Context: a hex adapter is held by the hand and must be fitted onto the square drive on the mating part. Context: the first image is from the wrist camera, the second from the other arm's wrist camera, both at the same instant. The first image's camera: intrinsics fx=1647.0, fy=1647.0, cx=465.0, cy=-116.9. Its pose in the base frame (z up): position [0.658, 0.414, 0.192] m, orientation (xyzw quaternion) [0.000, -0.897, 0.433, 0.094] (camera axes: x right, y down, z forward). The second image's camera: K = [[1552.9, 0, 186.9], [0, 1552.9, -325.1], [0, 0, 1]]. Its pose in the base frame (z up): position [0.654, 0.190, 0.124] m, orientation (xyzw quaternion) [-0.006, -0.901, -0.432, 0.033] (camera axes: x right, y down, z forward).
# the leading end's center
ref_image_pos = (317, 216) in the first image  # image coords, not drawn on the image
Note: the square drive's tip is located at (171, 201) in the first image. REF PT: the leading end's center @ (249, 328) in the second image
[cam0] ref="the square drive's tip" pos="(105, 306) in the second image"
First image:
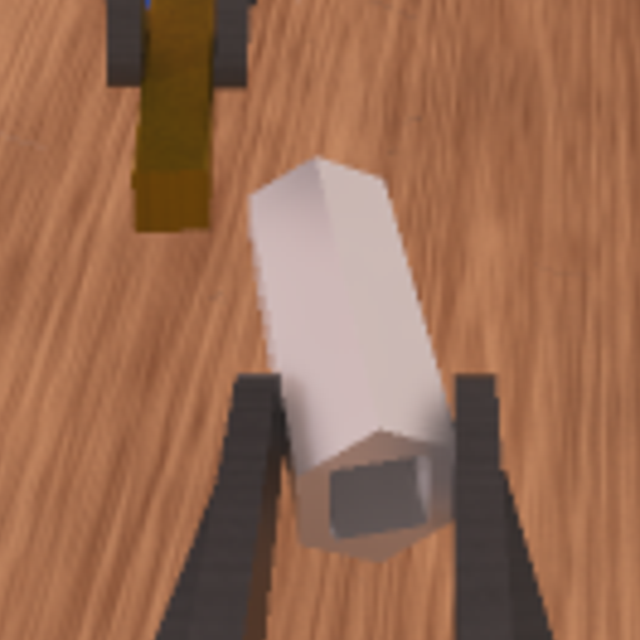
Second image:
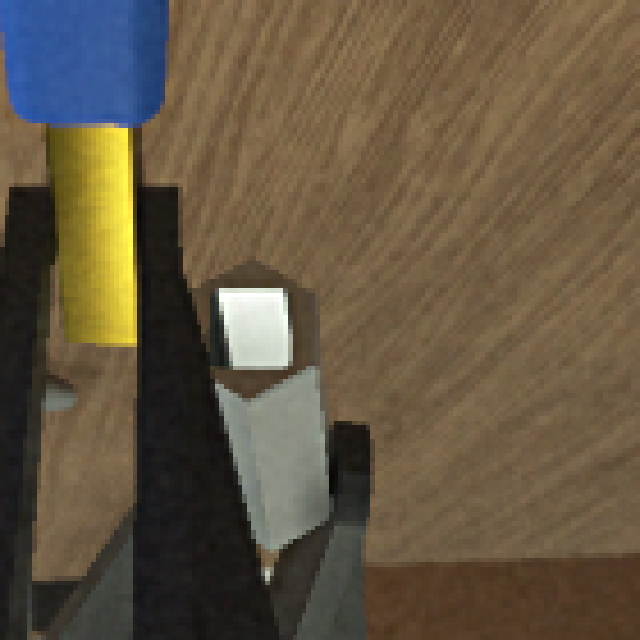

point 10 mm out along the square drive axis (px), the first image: (166, 283)
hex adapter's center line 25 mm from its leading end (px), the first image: (368, 445)
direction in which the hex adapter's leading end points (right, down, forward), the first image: [-0.22, -0.47, 0.86]
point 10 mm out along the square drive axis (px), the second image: (108, 364)
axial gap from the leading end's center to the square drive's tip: 2.6 mm
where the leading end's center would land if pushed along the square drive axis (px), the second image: (250, 312)
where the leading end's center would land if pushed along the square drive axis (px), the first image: (316, 196)
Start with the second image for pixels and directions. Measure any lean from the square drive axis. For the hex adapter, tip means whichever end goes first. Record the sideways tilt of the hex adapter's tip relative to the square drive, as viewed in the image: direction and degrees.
Left, 6.2°
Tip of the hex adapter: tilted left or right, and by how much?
Left by 6.2°
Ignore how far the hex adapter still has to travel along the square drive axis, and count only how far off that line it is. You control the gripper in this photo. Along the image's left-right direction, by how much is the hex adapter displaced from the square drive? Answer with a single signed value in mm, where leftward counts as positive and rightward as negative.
-11.9 mm
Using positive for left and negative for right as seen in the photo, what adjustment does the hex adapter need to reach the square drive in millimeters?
+11.9 mm
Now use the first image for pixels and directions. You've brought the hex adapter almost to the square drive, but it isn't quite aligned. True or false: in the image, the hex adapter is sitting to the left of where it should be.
False
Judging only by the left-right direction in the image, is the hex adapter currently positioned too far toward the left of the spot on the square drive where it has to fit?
No
